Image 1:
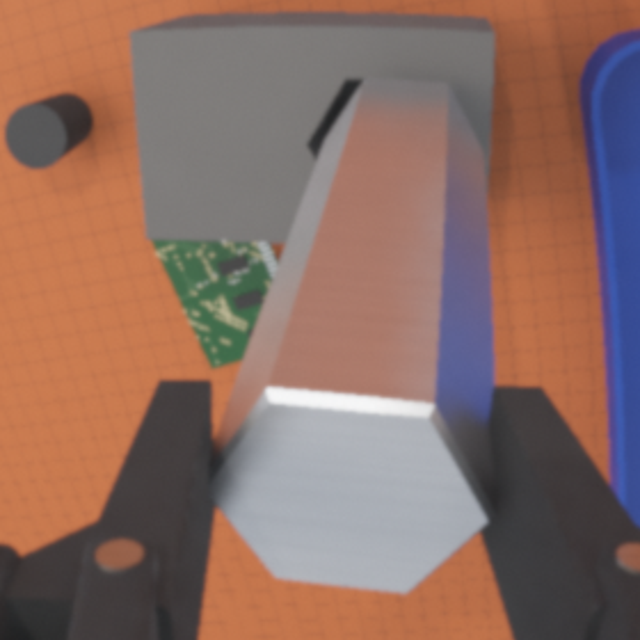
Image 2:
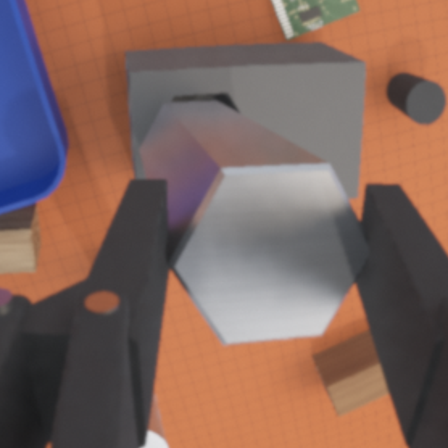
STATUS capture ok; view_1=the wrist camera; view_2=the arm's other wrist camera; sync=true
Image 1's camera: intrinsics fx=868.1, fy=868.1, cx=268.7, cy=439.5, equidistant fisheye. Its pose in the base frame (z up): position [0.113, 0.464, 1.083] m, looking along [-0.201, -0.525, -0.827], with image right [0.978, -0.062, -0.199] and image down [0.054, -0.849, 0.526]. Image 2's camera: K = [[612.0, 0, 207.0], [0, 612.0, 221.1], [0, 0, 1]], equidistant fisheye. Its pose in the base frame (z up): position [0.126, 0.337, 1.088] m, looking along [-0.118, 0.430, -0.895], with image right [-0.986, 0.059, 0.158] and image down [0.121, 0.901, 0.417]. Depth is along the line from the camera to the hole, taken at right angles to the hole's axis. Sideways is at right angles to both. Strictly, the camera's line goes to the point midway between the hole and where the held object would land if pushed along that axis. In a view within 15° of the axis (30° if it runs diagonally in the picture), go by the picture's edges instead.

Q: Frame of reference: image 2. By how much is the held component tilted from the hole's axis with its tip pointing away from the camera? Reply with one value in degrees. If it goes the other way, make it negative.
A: 8
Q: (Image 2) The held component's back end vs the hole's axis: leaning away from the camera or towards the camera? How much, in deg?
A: Towards, 8°
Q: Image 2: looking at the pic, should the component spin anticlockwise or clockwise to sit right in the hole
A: anticlockwise
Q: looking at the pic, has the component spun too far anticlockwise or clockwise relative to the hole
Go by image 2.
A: clockwise
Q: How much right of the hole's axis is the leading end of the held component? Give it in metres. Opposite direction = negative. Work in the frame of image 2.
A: -0.0053
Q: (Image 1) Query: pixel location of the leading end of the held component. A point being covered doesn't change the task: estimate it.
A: (404, 143)
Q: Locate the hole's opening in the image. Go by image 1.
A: (385, 147)
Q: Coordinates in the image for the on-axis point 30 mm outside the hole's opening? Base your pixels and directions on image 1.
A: (376, 175)
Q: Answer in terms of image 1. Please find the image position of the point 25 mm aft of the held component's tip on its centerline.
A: (398, 180)
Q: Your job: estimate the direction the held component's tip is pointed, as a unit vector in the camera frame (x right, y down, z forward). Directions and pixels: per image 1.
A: [0.19, -0.65, 0.74]
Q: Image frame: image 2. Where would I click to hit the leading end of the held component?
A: (191, 146)
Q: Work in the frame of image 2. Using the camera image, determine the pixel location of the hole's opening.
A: (202, 138)
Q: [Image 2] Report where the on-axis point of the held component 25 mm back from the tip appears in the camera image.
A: (199, 157)
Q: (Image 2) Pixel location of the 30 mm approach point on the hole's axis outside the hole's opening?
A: (215, 163)
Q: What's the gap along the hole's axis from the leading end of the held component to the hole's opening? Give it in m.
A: 0.0027 m
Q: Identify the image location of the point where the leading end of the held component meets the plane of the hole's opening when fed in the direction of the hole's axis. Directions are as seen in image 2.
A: (190, 144)
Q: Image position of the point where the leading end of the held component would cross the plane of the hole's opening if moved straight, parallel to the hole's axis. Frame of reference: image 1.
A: (404, 141)
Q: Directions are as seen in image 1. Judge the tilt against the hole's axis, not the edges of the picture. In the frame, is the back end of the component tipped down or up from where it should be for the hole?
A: down
